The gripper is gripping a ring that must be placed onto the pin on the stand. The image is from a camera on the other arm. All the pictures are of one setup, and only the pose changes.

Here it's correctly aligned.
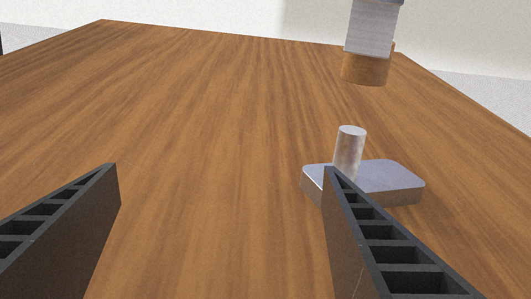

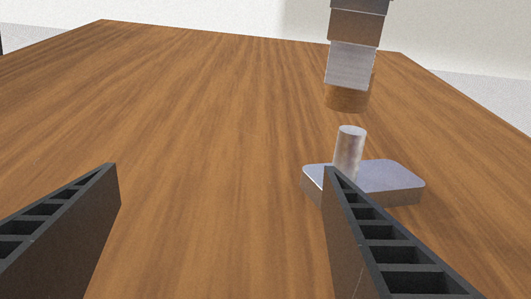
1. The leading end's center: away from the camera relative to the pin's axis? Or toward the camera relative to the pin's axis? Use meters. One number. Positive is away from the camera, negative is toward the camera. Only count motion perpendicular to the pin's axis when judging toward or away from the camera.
+0.0007
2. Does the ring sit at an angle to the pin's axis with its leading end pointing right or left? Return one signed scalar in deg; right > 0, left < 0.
0
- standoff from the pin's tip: 0.0132 m

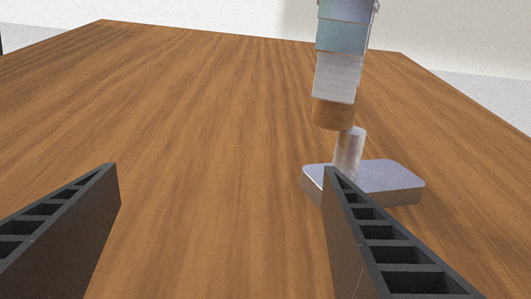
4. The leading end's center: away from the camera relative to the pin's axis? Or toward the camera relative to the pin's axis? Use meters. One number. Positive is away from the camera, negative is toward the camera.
+0.0045
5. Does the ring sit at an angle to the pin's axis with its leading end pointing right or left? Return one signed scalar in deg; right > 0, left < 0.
-1
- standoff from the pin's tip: 0.0011 m

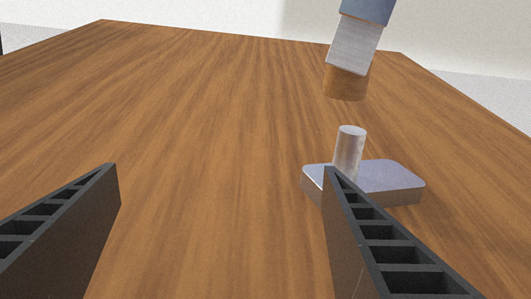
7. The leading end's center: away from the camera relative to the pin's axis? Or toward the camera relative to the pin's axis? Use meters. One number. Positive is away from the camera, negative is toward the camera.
+0.0080
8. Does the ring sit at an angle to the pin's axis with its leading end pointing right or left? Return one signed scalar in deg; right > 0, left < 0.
+1
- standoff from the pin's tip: 0.0174 m

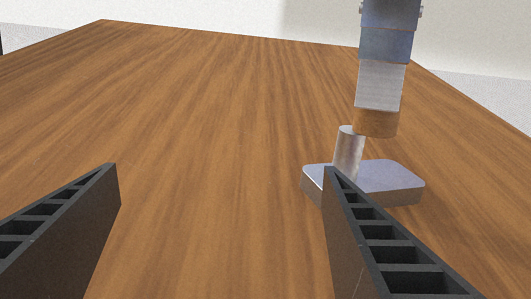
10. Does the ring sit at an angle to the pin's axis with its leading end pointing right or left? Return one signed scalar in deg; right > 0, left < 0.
+4
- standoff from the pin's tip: 0.0013 m

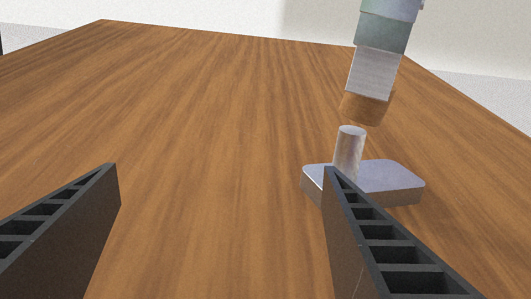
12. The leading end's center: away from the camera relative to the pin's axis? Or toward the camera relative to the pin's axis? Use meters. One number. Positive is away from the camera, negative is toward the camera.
+0.0013
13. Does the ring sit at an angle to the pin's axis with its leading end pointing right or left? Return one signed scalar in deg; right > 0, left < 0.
-11
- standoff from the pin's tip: 0.0082 m

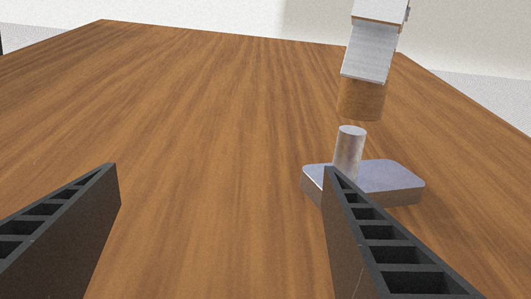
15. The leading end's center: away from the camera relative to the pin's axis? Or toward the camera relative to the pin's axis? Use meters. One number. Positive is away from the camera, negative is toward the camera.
-0.0063
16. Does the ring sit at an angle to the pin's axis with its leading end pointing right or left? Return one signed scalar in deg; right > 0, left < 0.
+2
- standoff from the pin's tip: 0.0114 m

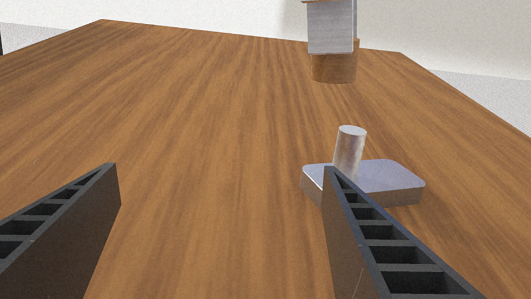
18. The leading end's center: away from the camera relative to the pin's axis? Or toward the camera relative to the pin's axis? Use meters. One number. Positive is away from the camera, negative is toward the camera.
+0.0014
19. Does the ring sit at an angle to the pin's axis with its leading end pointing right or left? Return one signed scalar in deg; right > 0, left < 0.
+6
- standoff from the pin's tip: 0.0267 m
